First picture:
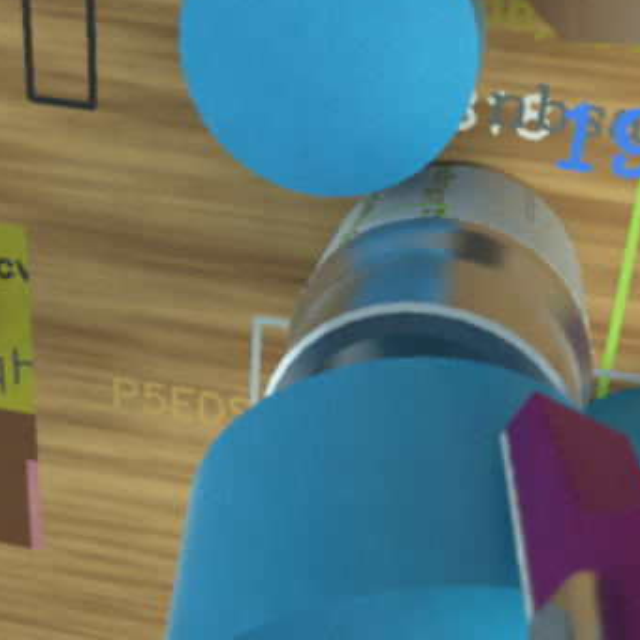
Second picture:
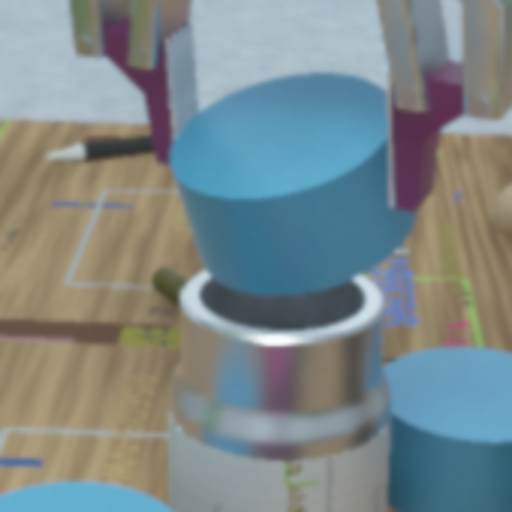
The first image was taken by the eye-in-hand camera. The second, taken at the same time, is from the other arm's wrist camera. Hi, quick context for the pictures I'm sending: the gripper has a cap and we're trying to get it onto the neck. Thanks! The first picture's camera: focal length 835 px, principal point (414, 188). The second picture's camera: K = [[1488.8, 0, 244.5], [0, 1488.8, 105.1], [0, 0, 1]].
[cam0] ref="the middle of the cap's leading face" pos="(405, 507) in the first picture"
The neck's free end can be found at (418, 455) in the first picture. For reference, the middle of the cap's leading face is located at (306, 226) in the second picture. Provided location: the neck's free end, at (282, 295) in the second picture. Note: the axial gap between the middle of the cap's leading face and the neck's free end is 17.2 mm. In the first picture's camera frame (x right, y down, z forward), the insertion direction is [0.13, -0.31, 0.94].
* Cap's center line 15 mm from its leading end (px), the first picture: (414, 628)
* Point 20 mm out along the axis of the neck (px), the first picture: (397, 557)
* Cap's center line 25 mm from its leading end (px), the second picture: (282, 134)
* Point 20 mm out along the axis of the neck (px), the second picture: (284, 214)
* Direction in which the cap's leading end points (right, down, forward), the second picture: [0.24, 0.85, 0.47]
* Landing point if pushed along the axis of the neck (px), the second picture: (304, 296)
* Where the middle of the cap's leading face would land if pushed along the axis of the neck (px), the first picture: (422, 425)

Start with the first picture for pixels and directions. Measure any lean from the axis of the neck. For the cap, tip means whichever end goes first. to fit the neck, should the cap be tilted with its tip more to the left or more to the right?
right

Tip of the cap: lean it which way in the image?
Right

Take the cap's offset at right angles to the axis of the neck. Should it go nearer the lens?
No

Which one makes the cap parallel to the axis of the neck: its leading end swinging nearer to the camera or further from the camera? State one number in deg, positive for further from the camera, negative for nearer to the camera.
13

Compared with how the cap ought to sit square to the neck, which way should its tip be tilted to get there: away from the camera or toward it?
Away from the camera

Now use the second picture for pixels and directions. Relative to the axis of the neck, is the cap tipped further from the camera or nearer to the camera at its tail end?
Nearer
